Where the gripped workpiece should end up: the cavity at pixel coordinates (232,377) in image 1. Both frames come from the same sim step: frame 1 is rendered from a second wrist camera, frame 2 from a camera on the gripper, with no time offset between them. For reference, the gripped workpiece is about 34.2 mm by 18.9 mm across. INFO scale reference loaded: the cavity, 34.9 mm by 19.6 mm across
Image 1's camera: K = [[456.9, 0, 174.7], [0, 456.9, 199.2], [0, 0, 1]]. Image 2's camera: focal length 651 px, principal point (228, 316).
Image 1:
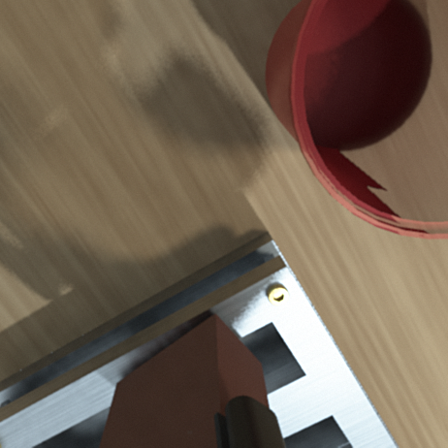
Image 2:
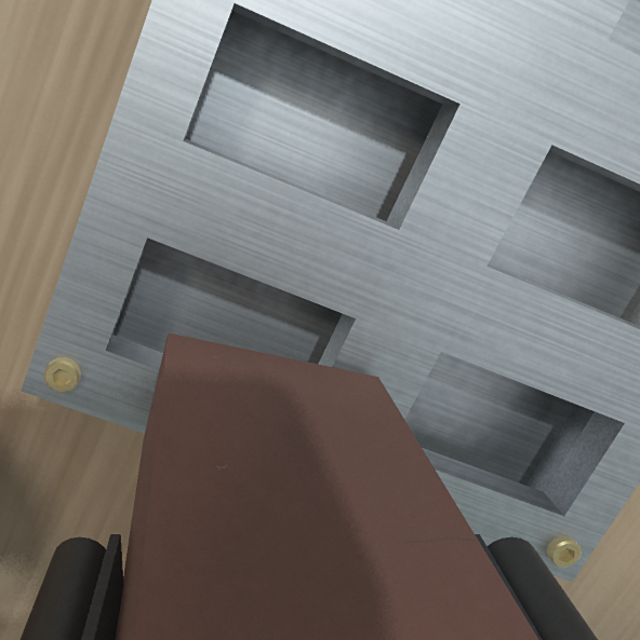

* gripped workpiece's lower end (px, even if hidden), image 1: (187, 371)
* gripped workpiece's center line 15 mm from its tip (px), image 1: (185, 413)
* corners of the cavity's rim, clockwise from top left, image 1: (159, 380), (272, 321), (307, 375), (196, 430)
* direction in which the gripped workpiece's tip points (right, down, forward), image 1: [0.06, -0.29, 0.96]
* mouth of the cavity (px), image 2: (230, 334)
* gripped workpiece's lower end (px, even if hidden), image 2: (259, 405)
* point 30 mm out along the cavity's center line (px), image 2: (235, 421)
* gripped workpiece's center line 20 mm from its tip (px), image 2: (273, 476)
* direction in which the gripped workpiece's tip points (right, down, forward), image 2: [-0.05, -0.34, 0.94]
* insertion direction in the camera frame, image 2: [-0.02, -0.31, 0.95]
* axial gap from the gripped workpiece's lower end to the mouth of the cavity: 1.5 mm
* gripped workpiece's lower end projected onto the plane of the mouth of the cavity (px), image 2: (258, 401)
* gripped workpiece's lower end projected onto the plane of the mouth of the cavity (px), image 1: (187, 368)
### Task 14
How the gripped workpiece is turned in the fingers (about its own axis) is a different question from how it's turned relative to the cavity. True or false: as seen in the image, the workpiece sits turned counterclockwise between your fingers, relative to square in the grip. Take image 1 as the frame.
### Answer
False
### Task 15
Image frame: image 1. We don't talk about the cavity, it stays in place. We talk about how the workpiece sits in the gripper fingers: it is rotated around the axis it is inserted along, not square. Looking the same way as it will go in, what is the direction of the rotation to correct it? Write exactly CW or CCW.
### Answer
CCW
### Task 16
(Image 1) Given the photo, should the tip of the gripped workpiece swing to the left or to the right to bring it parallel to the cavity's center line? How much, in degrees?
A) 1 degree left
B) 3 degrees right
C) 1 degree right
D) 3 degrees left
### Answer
D
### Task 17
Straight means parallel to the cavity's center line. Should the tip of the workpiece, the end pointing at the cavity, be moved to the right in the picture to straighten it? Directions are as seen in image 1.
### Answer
No
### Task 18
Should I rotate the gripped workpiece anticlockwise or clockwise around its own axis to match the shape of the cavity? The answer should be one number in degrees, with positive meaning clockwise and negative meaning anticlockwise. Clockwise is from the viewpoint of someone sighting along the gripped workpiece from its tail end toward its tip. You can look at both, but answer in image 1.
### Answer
8
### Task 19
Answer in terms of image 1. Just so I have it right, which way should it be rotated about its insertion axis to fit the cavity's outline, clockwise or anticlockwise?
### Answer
Clockwise
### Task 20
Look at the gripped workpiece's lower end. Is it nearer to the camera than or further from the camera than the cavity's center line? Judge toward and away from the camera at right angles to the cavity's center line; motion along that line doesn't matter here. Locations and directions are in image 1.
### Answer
nearer
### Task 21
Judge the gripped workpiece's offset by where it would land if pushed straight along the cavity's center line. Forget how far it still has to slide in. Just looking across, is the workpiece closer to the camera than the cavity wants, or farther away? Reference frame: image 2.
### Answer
farther away
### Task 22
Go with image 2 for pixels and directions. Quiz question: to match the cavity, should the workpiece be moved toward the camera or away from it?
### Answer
Toward it
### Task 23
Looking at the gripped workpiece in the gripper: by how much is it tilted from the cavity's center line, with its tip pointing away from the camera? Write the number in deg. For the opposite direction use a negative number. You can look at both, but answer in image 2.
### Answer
-2
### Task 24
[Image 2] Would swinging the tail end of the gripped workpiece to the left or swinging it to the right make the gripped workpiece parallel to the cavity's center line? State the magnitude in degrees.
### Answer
1 degree left
